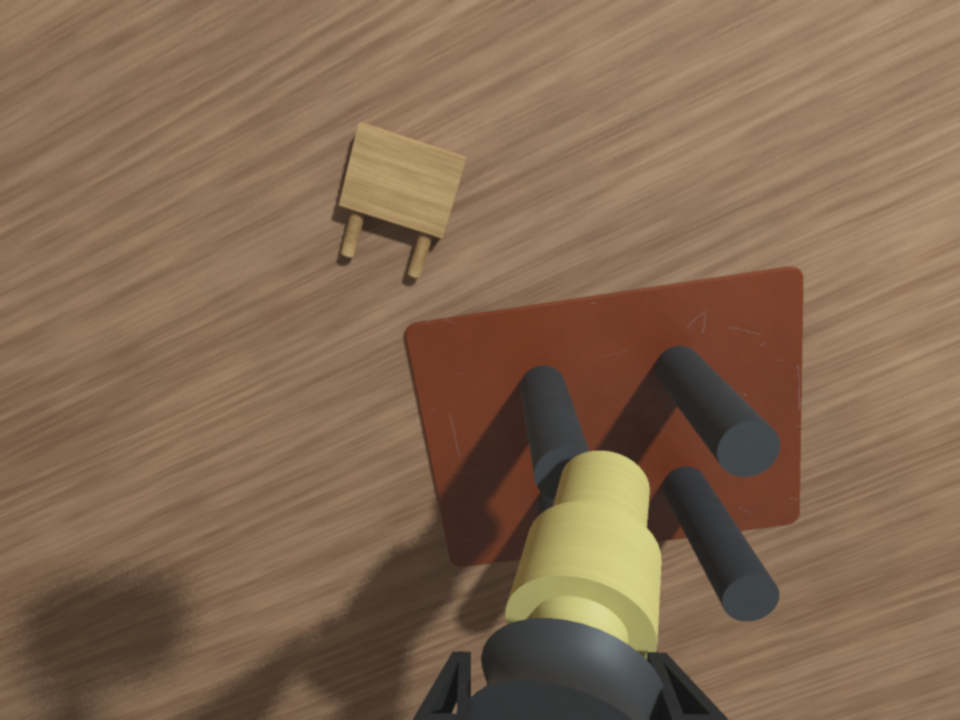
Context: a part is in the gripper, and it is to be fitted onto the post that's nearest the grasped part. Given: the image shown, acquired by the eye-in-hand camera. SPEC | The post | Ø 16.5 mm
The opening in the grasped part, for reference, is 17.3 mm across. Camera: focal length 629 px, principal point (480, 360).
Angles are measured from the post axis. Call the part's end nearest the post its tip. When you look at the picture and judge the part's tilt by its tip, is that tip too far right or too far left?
The tip is too far right.
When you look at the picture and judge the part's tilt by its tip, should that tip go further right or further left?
The tip should go further left.
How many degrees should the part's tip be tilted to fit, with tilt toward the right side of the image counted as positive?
-18.5°
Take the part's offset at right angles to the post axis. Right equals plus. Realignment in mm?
-9.1 mm
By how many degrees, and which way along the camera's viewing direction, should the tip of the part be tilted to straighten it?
4.6° away from the camera
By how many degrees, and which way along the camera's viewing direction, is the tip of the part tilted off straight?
4.6° toward the camera
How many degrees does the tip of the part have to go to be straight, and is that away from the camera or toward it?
4.6°, away from the camera
